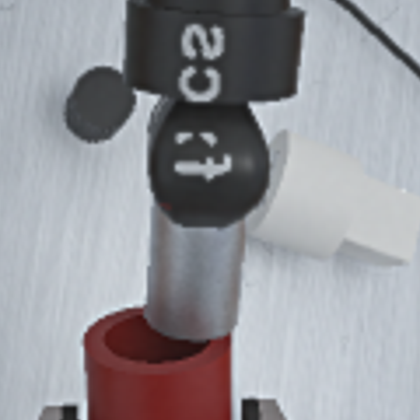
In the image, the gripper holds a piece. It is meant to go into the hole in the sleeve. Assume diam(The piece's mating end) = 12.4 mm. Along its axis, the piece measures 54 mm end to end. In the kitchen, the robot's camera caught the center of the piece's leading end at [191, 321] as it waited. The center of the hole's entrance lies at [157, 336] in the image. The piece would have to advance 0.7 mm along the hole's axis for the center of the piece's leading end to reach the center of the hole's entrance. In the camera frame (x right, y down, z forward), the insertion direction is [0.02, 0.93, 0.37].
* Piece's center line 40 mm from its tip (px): [215, 14]
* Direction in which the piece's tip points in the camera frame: [-0.06, 0.94, 0.34]

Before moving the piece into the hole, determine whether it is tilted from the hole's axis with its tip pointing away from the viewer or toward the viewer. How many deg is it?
Toward, 1.7°

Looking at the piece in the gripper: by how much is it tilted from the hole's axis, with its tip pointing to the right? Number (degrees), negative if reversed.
-4.9
